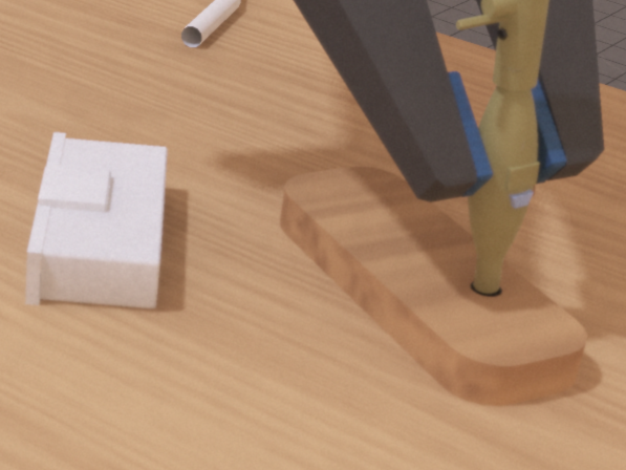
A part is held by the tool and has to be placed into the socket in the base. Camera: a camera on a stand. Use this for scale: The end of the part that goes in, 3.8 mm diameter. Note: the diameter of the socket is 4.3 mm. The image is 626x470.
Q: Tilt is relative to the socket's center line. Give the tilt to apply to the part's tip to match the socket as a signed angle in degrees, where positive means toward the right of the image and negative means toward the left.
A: -4°
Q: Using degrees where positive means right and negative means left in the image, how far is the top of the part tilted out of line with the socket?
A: -4°
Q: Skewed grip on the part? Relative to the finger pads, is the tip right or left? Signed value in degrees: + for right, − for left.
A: 0
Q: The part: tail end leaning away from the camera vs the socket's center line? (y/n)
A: No
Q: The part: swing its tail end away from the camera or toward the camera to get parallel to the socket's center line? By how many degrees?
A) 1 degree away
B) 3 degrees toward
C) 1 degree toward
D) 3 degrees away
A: D
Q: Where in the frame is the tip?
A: (486, 286)
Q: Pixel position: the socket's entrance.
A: (486, 288)
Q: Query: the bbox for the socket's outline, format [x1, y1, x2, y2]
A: [471, 280, 500, 296]
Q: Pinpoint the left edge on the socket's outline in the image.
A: (471, 285)
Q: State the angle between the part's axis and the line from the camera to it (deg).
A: 58
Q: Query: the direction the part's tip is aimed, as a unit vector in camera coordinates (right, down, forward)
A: [0.01, 0.84, 0.55]
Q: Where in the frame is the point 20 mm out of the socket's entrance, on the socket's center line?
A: (513, 168)
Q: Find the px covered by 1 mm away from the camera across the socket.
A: 3.3
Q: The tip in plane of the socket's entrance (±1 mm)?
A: Yes
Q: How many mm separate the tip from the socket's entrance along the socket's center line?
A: 0 mm
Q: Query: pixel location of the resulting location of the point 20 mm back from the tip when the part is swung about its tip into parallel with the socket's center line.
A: (514, 166)
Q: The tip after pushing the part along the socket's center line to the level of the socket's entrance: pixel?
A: (485, 288)
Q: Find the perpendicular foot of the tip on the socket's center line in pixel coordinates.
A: (486, 286)
